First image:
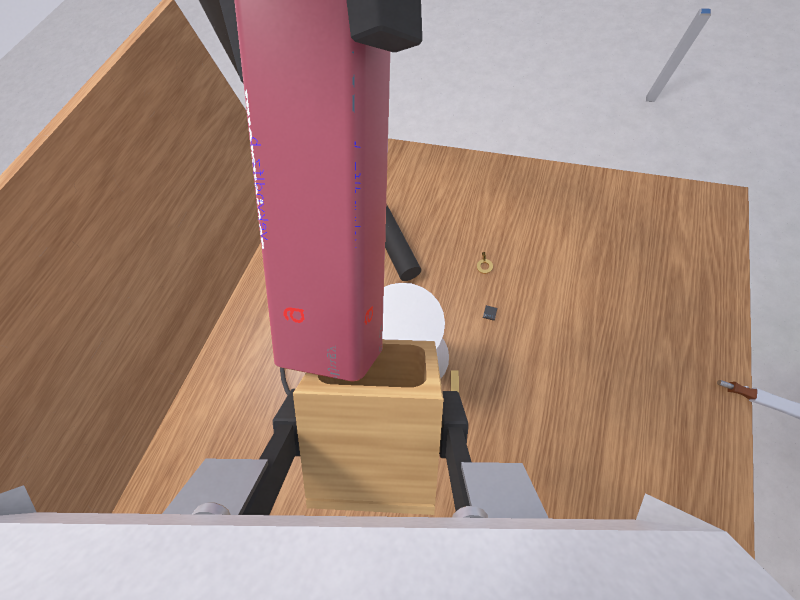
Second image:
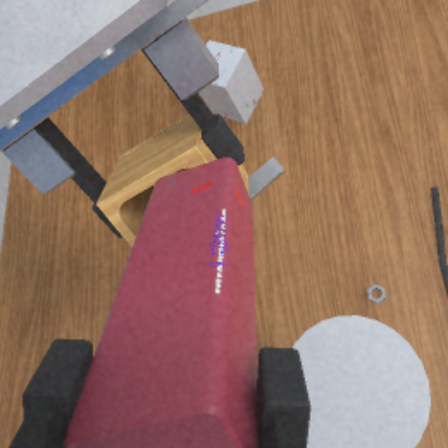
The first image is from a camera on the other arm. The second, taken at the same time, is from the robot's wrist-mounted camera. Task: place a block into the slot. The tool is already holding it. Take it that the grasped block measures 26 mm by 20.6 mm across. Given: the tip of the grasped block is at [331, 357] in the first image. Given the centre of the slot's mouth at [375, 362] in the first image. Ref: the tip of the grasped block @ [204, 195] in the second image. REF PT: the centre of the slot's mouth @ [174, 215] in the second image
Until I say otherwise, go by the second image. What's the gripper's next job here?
Turn the block 12° counterclockwise, as seen from its rear end. Shift the block 8 mm left and 10 mm farther from the camera. Then guide it straight in.
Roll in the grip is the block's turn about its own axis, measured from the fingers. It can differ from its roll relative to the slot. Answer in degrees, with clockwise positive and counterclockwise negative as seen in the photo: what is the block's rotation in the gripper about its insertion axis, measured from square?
-22°
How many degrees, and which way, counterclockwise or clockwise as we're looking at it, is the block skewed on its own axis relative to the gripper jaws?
22 degrees counterclockwise
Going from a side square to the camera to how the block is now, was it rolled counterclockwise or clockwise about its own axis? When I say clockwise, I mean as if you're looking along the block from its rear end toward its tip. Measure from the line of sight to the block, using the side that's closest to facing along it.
Counterclockwise
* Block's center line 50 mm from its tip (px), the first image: [324, 169]
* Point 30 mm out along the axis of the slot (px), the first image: [374, 262]
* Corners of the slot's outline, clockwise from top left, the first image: [335, 341], [424, 345], [427, 388], [312, 383]
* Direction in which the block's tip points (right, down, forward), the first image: [-0.05, 0.94, 0.34]
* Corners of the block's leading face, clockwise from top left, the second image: [155, 180], [231, 156], [252, 210], [179, 231]
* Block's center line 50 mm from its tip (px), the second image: [187, 302]
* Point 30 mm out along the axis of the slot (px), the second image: [162, 271]
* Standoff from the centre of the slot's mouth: 2 mm
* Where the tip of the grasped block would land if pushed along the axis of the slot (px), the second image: [204, 192]
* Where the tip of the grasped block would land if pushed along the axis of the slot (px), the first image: [331, 363]
